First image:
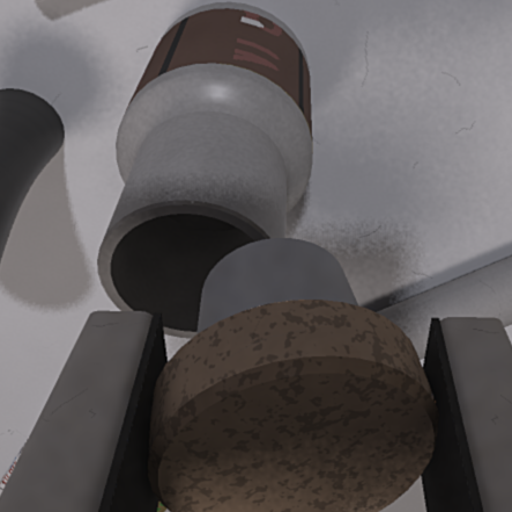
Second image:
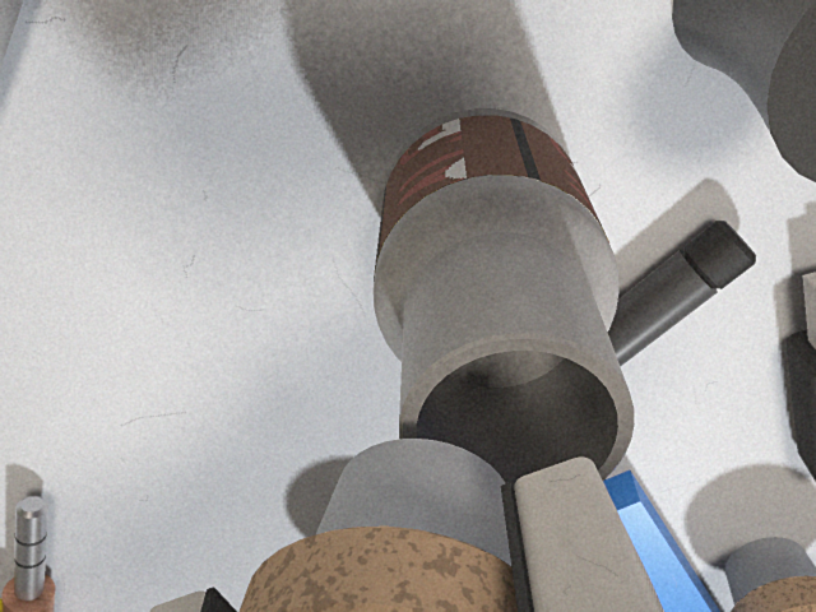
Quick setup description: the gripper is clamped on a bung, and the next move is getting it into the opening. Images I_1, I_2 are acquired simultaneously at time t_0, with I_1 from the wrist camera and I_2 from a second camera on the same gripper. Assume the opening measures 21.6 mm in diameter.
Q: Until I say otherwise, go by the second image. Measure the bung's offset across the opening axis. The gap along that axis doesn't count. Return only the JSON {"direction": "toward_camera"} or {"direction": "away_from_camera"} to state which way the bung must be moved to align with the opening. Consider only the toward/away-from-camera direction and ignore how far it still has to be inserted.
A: {"direction": "toward_camera"}

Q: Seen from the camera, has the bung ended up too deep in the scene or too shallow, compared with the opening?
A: Too deep

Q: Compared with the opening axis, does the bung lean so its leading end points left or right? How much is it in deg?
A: Right, 7°

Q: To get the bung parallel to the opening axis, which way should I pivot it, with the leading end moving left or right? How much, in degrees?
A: Left, 7°

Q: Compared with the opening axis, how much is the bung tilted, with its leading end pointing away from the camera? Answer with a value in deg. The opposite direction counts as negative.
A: -3

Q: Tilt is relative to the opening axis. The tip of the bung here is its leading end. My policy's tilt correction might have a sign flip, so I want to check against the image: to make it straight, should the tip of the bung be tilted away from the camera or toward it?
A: The tip should be tilted away from the camera.

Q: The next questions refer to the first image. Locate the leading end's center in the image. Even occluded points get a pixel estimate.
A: [275, 294]

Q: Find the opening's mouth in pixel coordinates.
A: [191, 276]

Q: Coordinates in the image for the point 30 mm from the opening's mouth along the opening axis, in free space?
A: [144, 503]

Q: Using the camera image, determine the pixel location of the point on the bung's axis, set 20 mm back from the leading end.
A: [295, 436]

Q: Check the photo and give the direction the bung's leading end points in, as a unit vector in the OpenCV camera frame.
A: [-0.16, -0.51, 0.85]

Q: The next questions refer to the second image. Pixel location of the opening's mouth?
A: [516, 433]

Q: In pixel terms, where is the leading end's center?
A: [424, 502]

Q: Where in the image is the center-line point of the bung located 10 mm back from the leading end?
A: [411, 583]

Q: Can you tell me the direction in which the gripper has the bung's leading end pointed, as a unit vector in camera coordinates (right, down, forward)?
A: [0.13, -0.57, 0.81]

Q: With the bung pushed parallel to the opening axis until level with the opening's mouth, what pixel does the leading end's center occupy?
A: [424, 474]

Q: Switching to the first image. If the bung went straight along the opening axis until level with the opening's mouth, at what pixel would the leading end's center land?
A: [276, 271]

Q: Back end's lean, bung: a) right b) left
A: a
